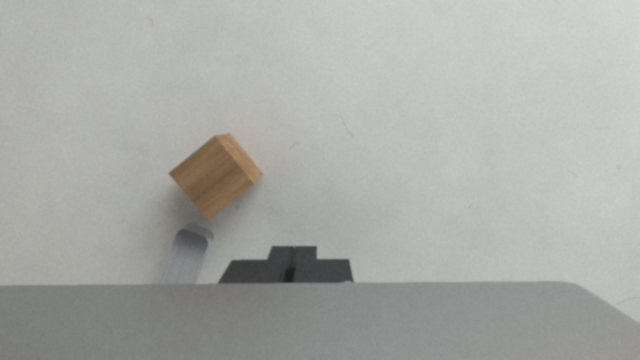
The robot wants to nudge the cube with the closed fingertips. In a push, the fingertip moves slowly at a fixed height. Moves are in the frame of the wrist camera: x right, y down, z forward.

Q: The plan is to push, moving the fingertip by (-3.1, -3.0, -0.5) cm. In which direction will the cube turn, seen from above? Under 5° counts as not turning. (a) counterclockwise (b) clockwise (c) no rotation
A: b
